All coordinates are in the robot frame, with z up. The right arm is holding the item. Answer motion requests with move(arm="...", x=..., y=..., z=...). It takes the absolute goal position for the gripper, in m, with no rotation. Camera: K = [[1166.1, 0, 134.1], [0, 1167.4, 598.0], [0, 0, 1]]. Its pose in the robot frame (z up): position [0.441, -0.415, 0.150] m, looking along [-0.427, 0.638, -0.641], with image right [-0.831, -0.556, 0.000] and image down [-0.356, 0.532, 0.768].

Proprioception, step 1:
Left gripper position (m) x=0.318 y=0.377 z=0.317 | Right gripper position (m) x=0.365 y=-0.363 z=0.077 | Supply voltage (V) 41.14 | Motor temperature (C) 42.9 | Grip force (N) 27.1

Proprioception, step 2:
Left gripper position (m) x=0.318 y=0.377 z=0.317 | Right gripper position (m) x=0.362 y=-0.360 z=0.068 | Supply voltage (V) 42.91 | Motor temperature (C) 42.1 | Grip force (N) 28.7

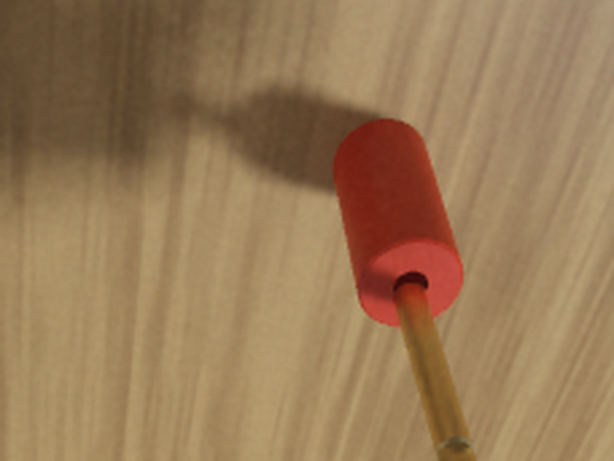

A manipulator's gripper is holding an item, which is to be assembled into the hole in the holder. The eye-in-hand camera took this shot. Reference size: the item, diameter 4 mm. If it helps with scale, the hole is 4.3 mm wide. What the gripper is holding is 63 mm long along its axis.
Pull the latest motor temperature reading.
42.1 C
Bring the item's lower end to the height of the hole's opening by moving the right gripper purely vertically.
move(arm="right", x=0.362, y=-0.360, z=0.068)
